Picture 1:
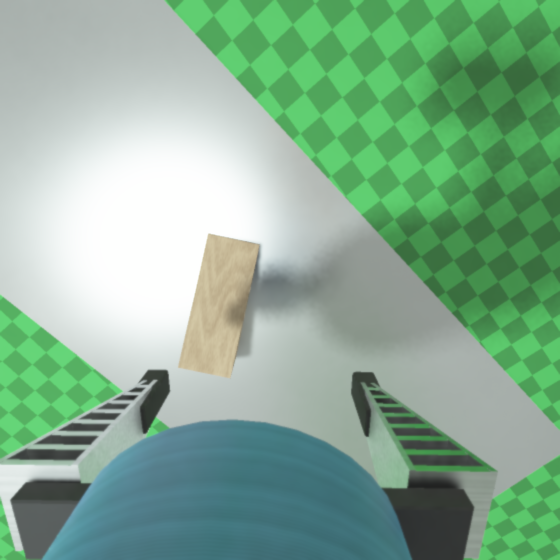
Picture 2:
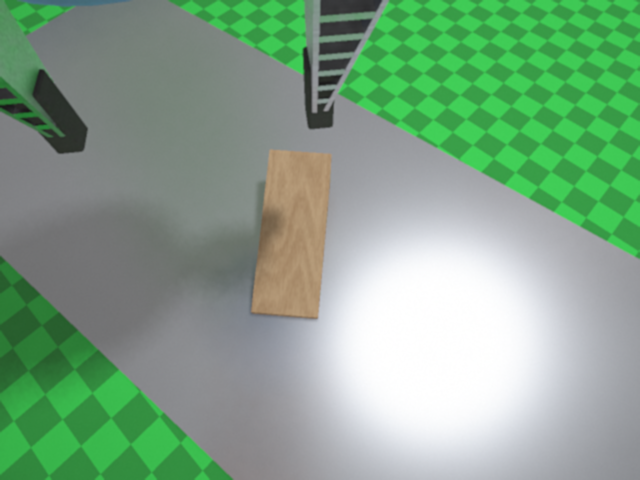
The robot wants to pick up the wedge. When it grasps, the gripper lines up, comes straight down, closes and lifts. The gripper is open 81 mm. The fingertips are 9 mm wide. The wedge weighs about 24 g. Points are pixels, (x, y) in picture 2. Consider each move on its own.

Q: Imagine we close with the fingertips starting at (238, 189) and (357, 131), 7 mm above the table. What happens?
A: It slips out as the fingers close.

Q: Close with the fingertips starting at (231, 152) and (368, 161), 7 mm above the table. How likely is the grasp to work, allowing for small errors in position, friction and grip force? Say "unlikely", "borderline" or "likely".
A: unlikely

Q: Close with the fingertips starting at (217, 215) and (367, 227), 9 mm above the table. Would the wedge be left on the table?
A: No.

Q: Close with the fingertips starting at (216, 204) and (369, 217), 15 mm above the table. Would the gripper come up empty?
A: No

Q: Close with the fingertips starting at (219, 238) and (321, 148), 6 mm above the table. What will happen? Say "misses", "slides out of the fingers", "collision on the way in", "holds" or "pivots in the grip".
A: slides out of the fingers

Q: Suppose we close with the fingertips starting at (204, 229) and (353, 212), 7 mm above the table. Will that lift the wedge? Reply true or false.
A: true

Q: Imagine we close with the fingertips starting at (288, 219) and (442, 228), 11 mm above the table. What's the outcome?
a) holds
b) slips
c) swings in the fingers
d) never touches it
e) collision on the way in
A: e

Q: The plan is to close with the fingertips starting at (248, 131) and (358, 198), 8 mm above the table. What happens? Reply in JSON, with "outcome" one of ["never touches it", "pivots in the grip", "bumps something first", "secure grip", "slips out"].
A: {"outcome": "slips out"}

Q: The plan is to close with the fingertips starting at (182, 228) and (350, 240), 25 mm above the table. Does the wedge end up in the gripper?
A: No

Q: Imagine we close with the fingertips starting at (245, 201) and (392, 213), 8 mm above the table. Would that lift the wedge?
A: Yes.

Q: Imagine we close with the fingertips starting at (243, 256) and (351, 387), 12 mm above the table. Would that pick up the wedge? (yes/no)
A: no
